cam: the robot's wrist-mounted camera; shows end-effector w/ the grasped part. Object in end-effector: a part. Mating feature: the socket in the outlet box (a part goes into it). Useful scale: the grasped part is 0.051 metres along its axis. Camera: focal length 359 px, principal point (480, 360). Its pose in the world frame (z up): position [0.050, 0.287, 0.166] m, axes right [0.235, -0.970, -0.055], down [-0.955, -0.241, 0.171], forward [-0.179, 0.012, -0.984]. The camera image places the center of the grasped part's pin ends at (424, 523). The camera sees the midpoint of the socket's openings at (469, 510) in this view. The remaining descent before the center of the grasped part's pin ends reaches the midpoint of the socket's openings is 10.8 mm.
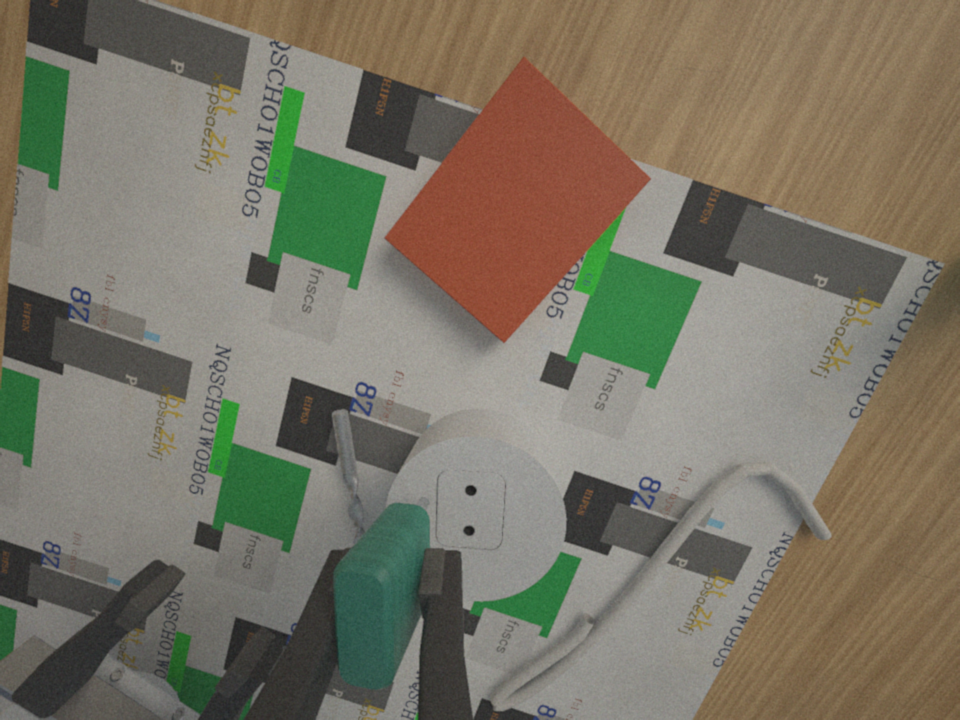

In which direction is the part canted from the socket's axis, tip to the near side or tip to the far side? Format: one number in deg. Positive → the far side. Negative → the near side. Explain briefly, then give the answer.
Tip at (424, 523)
50 mm back along its center line: (362, 627)
If it were straight, that would be at (386, 640)
The difference has a component of 4.3 px to the near side
At about 3.14 px/mm, that's 4.3 / 3.14 = 1.4 mm
Its rear end leans asin(1.4 / 50) = 2° that way, so its tip points to the far side
Answer: 2

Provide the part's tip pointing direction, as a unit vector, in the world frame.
[-0.03, -0.14, -0.99]

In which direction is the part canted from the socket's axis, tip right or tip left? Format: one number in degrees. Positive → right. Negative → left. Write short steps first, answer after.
Tip at (424, 523)
50 mm back along its center line: (362, 627)
If it were straight, that would be at (386, 640)
The difference has a component of 26.1 px left
At about 3.74 px/mm, that's 26.1 / 3.74 = 7.0 mm
Its rear end leans asin(7.0 / 50) = 8° that way, so its tip points right
Answer: 8

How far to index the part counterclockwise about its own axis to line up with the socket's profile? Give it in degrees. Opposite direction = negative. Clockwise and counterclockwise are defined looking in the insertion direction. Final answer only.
-3

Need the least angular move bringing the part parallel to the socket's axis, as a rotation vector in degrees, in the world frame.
[8, -1, 0]

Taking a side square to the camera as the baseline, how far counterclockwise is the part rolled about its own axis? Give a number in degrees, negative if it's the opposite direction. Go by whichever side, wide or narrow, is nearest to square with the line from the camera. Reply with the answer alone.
29

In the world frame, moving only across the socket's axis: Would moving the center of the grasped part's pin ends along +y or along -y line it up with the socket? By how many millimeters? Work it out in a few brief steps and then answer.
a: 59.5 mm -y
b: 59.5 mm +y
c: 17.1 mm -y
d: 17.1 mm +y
Move right ≈ 17.1 mm, along [0.01, -1.00, 0.00]
Move to the far side ≈ -3.3 mm, along [-1.00, -0.01, 0.00]
y: 17.1 × -1.0 + -3.3 × -0.01 = -17.1 mm
Answer: c

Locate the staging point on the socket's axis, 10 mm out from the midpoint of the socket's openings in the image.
(467, 525)

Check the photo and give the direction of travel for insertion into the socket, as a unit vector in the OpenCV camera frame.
[0.05, -0.17, 0.98]

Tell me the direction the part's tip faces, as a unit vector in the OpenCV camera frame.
[0.18, -0.11, 0.98]

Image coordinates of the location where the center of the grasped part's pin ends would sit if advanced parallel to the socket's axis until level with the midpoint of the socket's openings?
(430, 508)
